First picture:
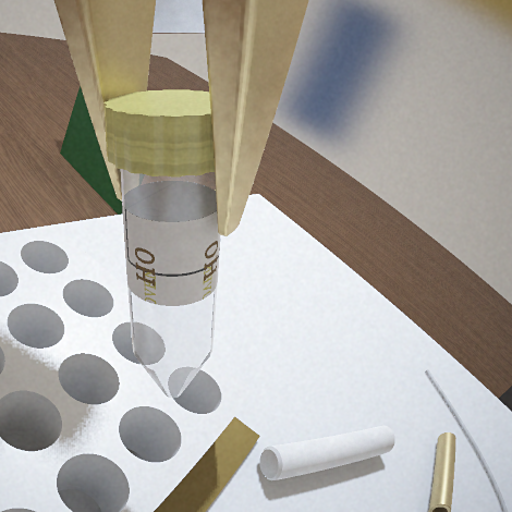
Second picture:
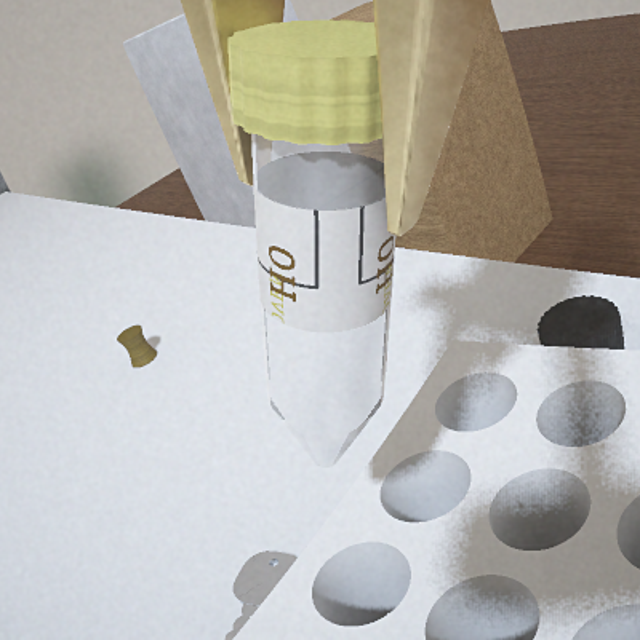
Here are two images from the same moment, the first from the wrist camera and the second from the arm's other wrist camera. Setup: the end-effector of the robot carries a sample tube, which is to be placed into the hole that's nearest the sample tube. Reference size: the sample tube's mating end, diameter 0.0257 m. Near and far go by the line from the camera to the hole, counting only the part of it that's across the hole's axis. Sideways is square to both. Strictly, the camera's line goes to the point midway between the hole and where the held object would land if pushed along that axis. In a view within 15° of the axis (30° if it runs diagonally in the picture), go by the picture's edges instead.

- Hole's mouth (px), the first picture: (150, 433)
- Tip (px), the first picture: (172, 391)
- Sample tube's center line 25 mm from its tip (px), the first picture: (172, 340)
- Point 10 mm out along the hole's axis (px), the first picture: (158, 422)
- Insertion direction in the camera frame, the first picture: [-0.36, 0.80, 0.48]
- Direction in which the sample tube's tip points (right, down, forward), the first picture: [0.00, 0.89, 0.45]
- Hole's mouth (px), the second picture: (360, 582)
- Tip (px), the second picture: (325, 457)
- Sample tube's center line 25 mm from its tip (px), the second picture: (325, 383)
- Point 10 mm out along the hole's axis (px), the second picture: (348, 564)
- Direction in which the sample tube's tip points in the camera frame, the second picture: [0.00, 0.89, 0.45]
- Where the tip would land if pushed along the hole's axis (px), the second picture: (381, 555)
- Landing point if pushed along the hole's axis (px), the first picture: (135, 445)

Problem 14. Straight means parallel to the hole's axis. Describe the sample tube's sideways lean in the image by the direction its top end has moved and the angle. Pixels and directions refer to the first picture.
Left, 21°

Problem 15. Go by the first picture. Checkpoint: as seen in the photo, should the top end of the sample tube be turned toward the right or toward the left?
right

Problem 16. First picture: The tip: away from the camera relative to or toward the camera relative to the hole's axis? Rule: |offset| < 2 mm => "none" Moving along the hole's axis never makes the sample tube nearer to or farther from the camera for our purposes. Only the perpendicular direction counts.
Toward

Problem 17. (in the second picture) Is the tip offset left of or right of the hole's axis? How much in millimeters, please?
9.1 mm right

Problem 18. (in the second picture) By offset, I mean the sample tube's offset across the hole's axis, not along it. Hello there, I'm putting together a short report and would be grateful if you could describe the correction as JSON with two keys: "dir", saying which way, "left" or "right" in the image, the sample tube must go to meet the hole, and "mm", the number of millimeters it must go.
{"dir": "left", "mm": 9.1}

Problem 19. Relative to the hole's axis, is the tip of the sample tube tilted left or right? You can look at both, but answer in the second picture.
Left

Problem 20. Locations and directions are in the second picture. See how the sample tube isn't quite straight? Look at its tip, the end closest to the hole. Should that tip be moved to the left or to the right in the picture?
Right
